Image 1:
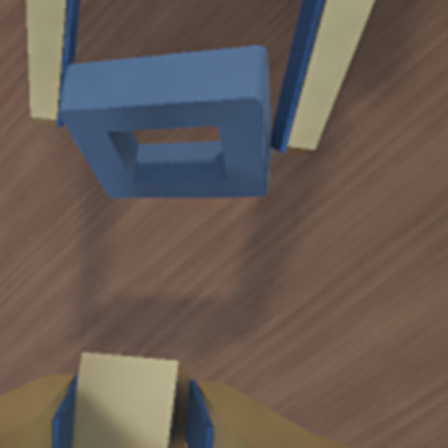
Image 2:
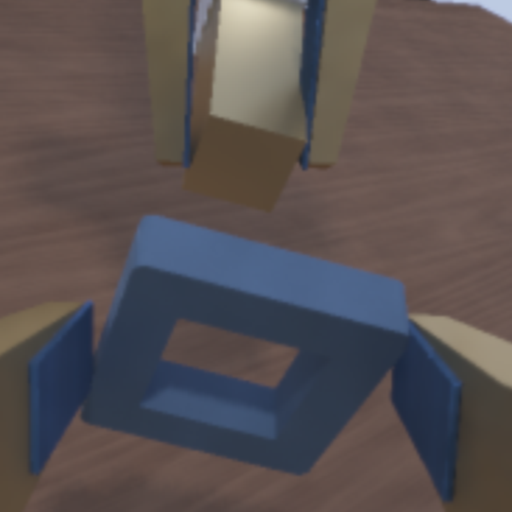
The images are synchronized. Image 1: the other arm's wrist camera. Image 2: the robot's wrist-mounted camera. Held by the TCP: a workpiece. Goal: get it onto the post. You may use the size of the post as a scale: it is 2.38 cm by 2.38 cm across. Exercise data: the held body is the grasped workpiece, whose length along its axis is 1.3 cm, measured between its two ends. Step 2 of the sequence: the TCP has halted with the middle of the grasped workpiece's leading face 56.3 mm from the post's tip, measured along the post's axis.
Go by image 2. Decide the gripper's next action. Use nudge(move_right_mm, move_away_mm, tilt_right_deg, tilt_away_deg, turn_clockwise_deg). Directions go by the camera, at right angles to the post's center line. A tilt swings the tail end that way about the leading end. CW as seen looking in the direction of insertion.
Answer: nudge(0.3, 3.7, 0, 0, 0)
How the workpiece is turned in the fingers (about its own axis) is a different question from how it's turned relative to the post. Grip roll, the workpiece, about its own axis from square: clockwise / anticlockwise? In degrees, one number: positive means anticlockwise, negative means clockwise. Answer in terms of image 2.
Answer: -18.0
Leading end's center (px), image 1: (170, 157)
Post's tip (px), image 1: (140, 365)
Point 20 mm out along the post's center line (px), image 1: (150, 291)
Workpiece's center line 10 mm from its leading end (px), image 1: (175, 123)
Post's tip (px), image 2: (242, 166)
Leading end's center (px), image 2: (233, 331)
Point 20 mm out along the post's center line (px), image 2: (239, 220)
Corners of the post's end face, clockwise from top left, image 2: (210, 114), (307, 141), (271, 213), (181, 189)
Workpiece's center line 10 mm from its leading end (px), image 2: (230, 372)
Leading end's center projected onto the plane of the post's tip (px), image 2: (241, 154)
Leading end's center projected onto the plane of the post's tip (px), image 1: (142, 363)
